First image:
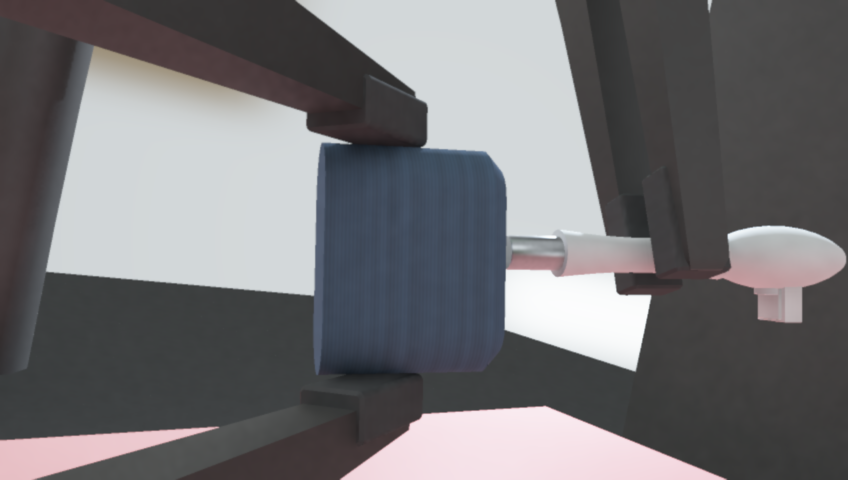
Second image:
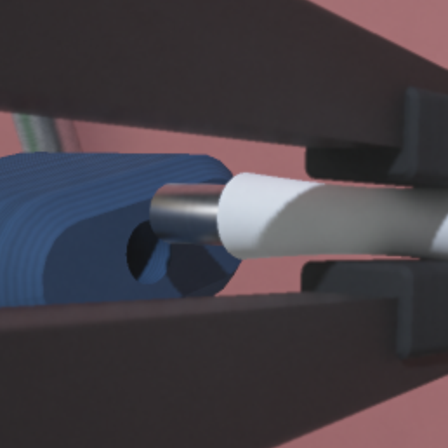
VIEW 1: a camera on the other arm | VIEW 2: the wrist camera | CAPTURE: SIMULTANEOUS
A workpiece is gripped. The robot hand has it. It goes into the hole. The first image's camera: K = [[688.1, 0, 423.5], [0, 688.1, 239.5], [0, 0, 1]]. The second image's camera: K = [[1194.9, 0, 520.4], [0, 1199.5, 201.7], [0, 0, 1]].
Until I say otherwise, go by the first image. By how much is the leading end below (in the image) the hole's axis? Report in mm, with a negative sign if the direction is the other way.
-0.3

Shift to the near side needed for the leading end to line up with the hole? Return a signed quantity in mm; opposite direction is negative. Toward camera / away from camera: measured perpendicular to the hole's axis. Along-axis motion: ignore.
+4.1

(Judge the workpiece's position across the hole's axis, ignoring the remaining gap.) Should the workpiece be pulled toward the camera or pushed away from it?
pulled
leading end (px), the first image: (505, 252)
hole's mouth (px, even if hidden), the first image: (493, 254)
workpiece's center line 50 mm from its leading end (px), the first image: (769, 257)
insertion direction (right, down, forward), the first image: [-0.97, -0.02, -0.23]
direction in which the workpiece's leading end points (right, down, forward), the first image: [-0.97, -0.02, -0.23]
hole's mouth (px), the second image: (149, 252)
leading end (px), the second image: (169, 213)
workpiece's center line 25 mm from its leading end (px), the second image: (395, 222)
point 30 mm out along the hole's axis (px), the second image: (416, 267)
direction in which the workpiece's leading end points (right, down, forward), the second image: [-0.90, -0.03, 0.43]
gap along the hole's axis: 3.5 mm
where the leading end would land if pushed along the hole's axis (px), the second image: (141, 211)
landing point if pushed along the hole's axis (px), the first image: (485, 251)
